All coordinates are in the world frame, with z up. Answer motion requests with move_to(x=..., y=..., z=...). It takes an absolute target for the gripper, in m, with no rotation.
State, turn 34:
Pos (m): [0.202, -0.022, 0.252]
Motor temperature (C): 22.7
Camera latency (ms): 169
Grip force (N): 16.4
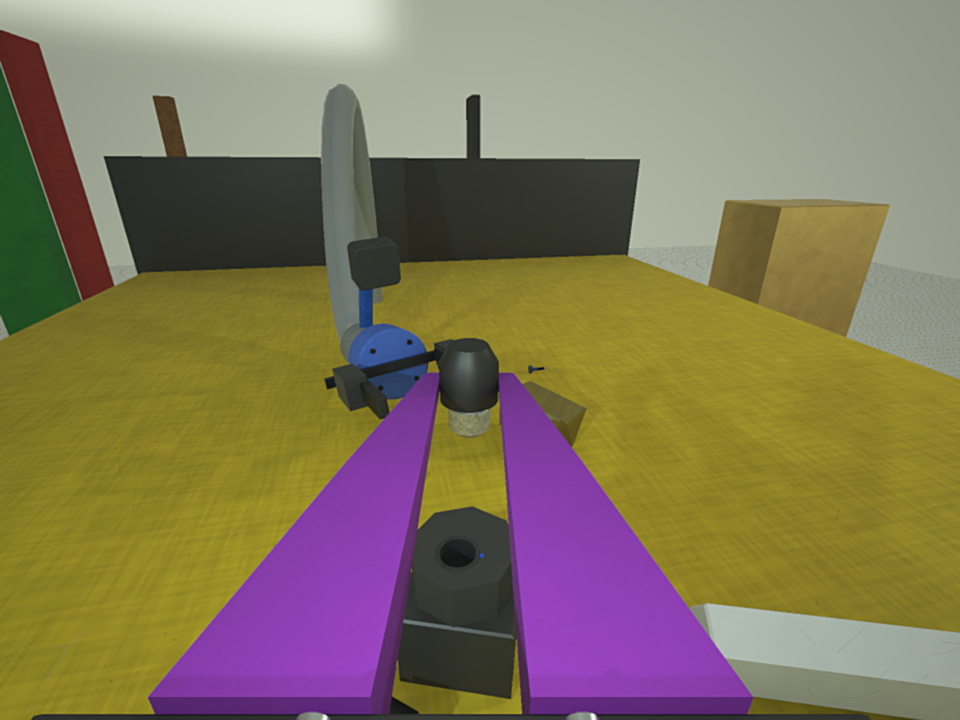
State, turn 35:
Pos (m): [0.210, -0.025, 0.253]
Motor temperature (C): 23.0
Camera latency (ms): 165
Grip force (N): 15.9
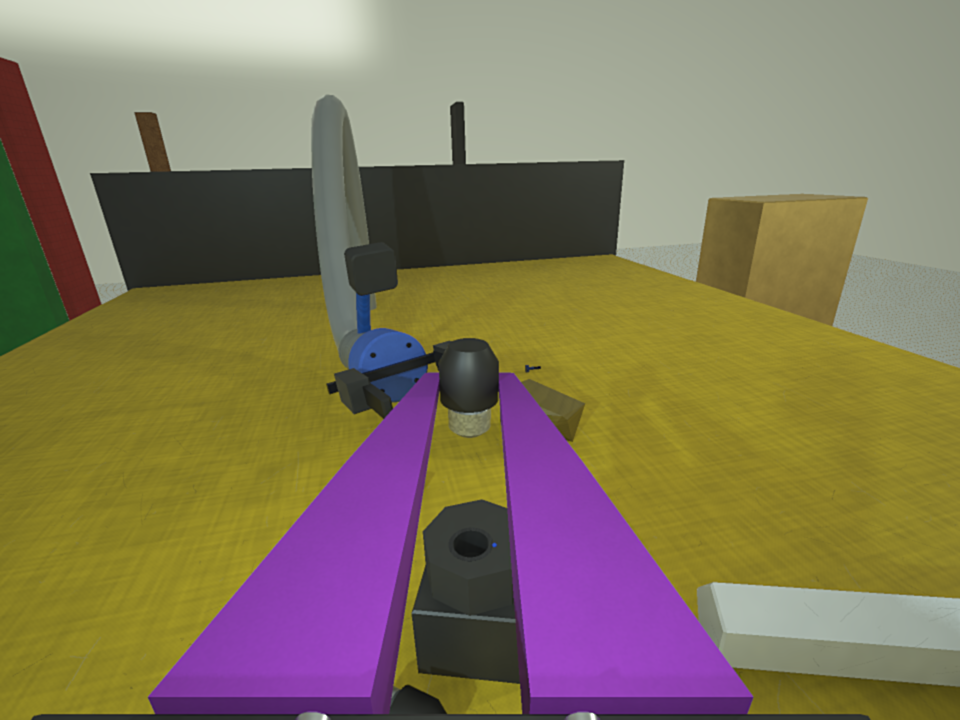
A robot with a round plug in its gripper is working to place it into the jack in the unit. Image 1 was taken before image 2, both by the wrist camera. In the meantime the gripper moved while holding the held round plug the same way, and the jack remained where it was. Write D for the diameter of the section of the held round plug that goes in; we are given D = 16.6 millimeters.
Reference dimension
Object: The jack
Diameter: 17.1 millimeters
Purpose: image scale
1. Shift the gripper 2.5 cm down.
move_to(x=0.210, y=-0.025, z=0.228)
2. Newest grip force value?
15.9 N
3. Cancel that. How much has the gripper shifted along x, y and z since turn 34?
[0.008, -0.003, 0.001]
